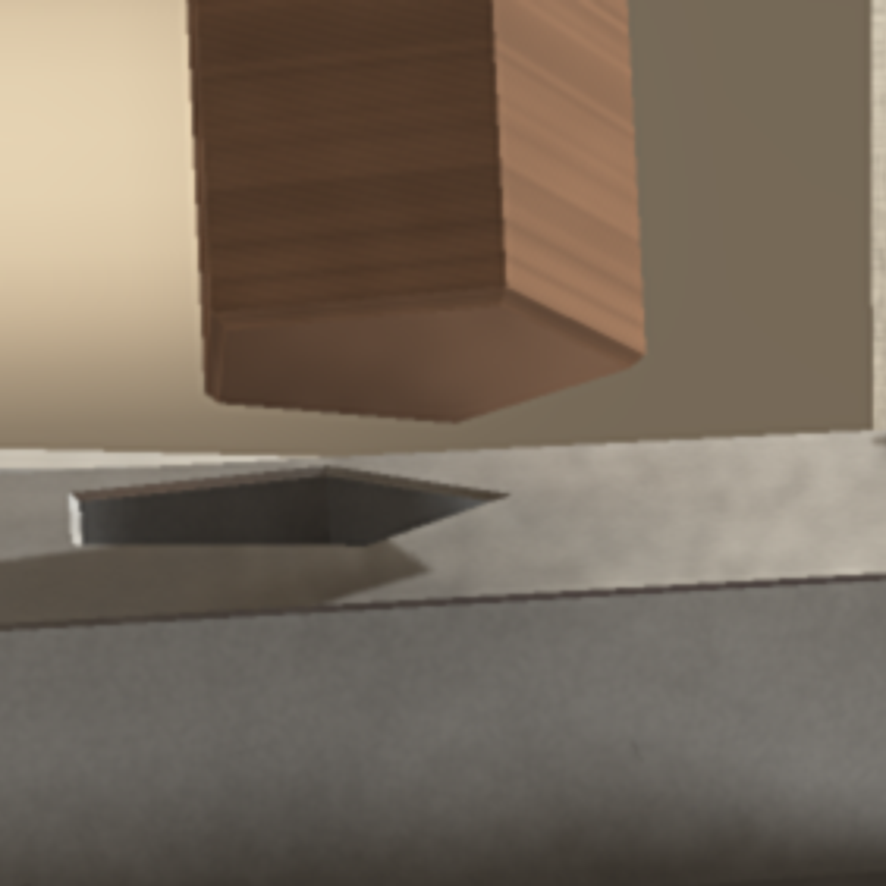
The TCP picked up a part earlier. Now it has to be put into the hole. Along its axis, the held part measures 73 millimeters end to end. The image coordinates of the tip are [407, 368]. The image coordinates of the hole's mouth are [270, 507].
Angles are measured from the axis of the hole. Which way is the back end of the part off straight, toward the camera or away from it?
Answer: Away from the camera, by 23°.
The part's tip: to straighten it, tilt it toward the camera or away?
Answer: Away, by 23°.
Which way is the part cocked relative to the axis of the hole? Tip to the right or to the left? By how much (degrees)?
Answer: 1° left
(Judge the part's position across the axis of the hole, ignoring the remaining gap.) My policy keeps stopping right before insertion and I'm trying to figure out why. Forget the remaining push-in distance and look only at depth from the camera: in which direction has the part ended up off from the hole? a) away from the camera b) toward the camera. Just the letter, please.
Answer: b
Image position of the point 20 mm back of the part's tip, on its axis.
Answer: [395, 139]
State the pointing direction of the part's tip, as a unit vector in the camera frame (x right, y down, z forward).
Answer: [0.05, 1.00, -0.04]
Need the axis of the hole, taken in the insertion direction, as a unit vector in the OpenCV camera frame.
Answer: [0.01, 0.93, 0.36]
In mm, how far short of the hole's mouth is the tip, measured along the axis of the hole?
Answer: 14 mm
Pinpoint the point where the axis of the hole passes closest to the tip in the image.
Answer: [259, 348]
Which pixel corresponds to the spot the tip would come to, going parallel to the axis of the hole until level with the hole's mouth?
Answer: [416, 533]
